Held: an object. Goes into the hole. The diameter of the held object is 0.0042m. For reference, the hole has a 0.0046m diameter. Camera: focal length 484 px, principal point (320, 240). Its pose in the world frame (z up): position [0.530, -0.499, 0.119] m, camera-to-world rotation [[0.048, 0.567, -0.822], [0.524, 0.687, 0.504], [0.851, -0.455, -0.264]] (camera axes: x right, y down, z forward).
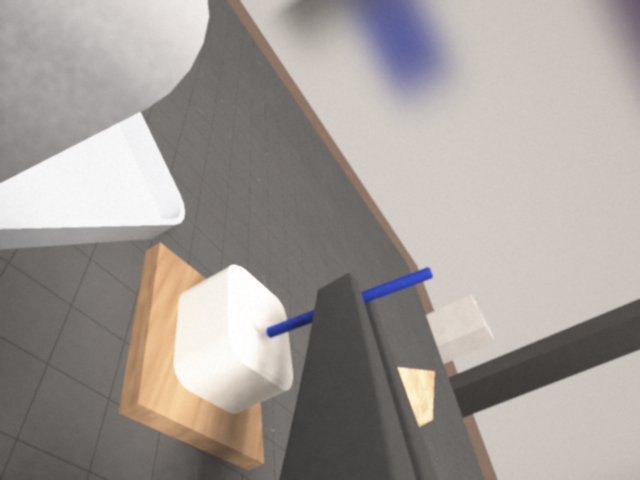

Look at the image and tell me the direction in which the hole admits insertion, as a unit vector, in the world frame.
[0.00, 0.00, -1.00]
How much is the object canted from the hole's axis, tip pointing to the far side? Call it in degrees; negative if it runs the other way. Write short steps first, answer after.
Tip at (267, 333)
50 mm back along its center line: (396, 285)
If it were straight, that would be at (390, 273)
The difference has a component of 1.5 px to the far side
At about 0.51 px/mm, that's 1.5 / 0.51 = 2.9 mm
Its tail end leans asin(2.9 / 50) = 3° that way, so its tip points to the near side
Answer: -3
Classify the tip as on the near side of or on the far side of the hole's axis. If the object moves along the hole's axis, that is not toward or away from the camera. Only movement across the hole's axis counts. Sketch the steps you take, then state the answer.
Tip at (267, 333), hole at (255, 325)
Gap along the axis ≈ 6.5 mm
Pushed straight in, it lands at (253, 340)
Its miss has a component of 8.7 px to the near side
Scale that way ≈ 1.24 px/mm
Offset = 8.7 / 1.24 = 7.0 mm
Answer: near side
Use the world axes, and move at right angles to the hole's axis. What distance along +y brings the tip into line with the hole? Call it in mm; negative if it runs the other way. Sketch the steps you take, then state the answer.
Move toward the bottom of the picture ≈ -4.7 mm, along [0.62, 0.79, 0.00]
Move to the far side ≈ 7.0 mm, along [-0.79, 0.62, 0.00]
y: -4.7 × 0.79 + 7.0 × 0.62 = 0.6 mm
Answer: 0.6
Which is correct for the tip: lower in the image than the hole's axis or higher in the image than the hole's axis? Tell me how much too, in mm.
lower, 4.7 mm
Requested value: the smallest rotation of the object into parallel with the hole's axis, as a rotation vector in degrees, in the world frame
[6, -1, 0]
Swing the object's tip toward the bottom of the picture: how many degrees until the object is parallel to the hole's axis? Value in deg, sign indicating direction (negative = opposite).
5
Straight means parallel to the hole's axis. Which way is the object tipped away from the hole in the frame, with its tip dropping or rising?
rising
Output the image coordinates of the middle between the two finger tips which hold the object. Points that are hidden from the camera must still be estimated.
(346, 295)
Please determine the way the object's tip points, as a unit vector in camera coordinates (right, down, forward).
[-0.90, 0.37, 0.22]
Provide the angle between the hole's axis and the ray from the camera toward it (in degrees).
63°
